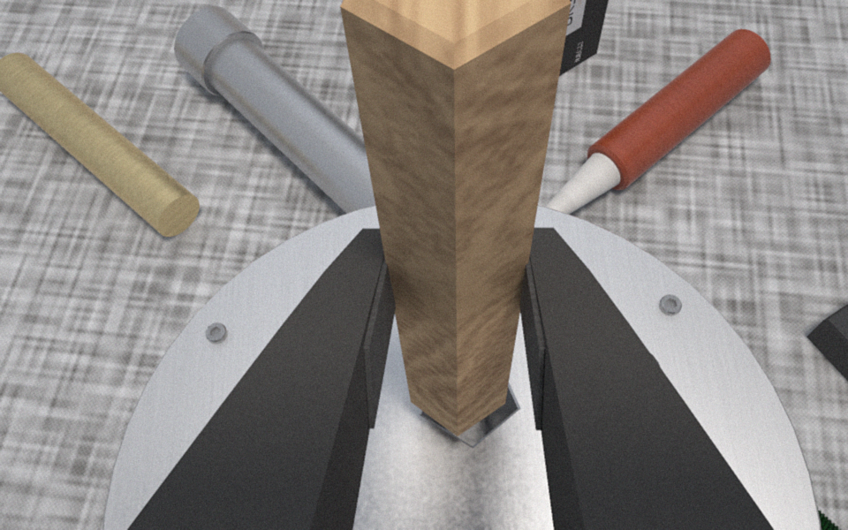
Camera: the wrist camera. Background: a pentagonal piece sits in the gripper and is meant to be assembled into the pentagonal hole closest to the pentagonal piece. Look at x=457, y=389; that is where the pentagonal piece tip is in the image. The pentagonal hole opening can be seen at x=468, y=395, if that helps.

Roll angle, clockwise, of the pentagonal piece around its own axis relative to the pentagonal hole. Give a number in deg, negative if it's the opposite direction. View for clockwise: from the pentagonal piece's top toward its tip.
+4.3
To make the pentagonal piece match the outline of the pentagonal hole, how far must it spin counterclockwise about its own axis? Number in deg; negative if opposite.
+4.3
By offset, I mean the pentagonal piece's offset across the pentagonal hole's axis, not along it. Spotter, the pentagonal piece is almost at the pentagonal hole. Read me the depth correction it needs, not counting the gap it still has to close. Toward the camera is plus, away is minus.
-2.3 mm
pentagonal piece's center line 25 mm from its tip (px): x=457, y=341
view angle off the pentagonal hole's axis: 18.1 deg
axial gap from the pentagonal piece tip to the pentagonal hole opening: 10.3 mm
